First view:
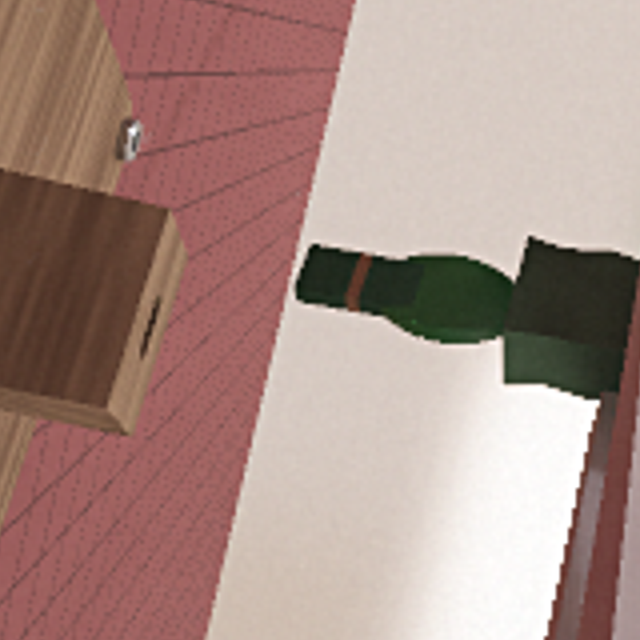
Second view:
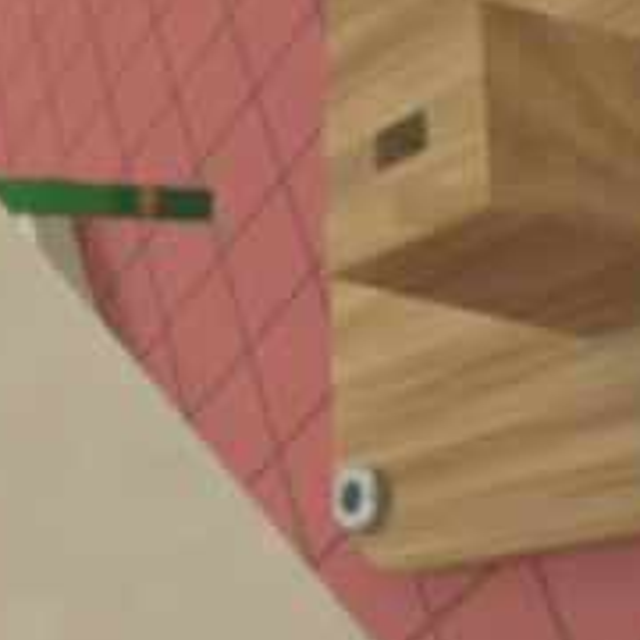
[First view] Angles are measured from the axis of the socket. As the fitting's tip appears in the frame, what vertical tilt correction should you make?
Tip tilted up
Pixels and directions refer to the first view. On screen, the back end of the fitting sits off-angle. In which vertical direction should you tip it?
Down
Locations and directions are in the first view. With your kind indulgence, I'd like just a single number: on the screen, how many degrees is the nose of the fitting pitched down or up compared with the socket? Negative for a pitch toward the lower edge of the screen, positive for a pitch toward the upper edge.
-3°
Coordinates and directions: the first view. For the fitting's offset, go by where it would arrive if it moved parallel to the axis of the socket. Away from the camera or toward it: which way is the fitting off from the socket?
toward
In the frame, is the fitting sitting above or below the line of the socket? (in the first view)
Above
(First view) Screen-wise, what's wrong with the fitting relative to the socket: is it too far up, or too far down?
It's too far up on the screen.
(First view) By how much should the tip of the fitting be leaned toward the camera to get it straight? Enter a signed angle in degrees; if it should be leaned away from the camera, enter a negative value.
10°
